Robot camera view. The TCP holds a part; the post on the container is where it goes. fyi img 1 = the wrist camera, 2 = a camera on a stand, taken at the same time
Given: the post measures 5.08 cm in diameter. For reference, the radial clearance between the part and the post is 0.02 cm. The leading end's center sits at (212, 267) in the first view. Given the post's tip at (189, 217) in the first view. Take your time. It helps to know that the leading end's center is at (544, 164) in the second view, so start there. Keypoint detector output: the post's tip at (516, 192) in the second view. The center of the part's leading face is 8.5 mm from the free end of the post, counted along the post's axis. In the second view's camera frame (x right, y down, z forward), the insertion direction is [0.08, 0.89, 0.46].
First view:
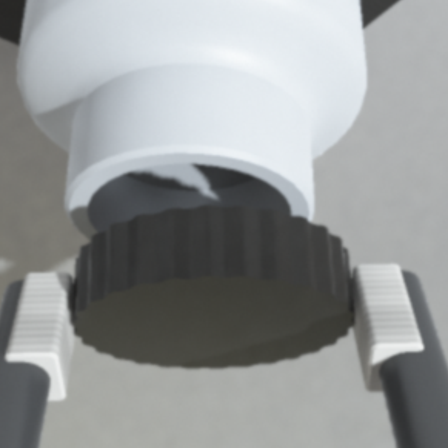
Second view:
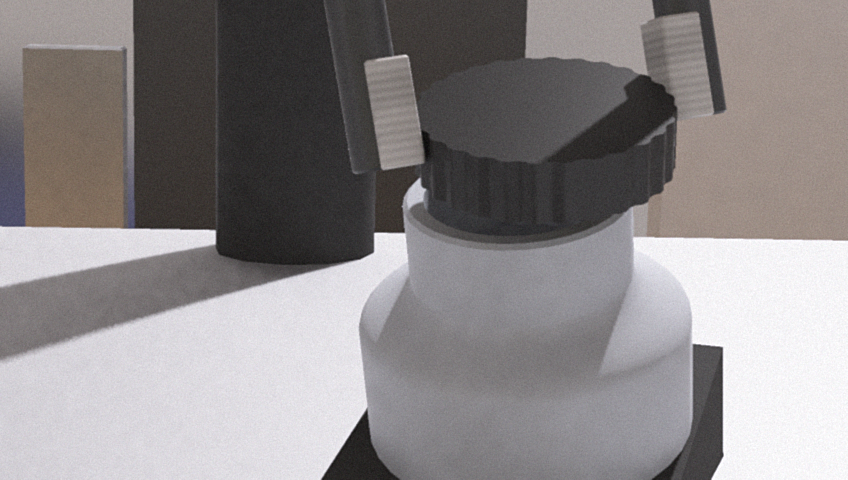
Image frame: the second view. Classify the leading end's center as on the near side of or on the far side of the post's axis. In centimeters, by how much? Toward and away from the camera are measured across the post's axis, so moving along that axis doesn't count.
0.41 cm to the near side

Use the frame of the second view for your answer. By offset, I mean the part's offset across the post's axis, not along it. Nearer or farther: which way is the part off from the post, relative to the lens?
Nearer

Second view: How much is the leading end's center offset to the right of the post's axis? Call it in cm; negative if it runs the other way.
0.63

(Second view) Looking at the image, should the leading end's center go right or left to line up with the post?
Left

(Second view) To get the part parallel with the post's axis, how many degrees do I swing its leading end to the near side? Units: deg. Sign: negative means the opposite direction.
1

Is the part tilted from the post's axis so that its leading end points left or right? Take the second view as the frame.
Left
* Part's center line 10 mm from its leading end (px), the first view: (213, 313)
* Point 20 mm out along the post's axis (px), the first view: (187, 308)
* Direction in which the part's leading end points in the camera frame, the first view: [-0.03, -0.90, 0.44]
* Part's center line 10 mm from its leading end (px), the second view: (544, 121)
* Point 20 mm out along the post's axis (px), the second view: (512, 108)
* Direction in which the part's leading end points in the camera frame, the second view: [0.04, 0.88, 0.48]
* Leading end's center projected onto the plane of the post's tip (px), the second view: (546, 199)
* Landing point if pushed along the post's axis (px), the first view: (212, 230)

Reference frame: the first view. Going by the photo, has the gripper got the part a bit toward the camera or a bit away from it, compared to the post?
A bit away from the camera, 5.8 mm.

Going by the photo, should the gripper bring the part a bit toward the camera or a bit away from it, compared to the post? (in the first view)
A bit toward the camera, 5.8 mm.

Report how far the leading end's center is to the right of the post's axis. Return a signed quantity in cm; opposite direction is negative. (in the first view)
0.48

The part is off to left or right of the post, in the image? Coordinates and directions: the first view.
Right
